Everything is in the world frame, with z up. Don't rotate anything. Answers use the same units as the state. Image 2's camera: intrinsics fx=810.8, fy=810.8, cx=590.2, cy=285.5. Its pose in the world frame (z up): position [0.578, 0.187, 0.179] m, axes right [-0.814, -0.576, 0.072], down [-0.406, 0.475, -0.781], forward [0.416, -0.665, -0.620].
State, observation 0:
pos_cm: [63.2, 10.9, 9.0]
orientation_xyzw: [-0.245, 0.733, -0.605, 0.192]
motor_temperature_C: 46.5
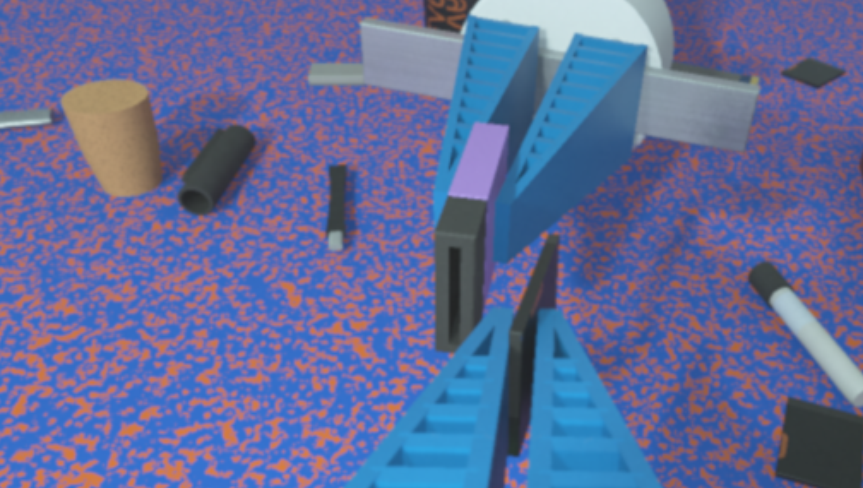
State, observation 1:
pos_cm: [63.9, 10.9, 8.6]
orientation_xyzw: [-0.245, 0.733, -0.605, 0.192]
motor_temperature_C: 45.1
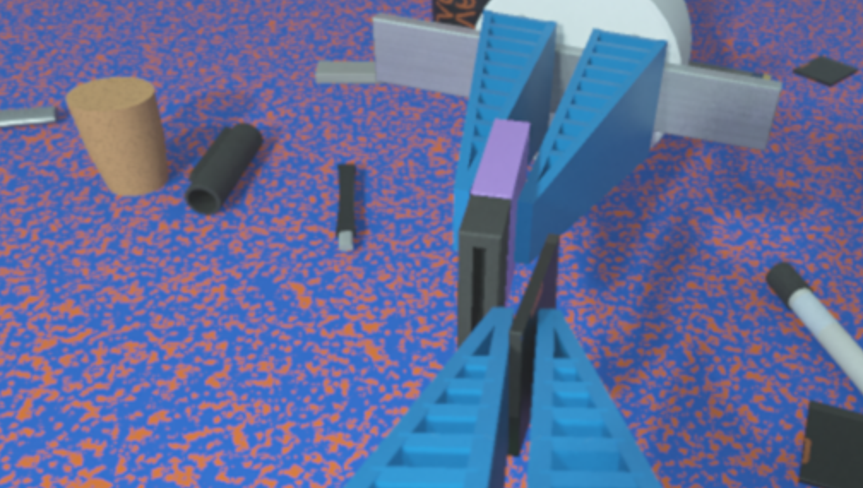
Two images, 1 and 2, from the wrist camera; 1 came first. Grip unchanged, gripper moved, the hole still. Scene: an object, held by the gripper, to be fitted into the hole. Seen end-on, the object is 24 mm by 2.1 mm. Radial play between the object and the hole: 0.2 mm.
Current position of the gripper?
[63.9, 10.9, 8.6]

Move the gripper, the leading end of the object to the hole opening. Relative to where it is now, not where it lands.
[1.2, 0.6, -0.5]

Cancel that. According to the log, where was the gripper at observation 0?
[63.2, 10.9, 9.0]
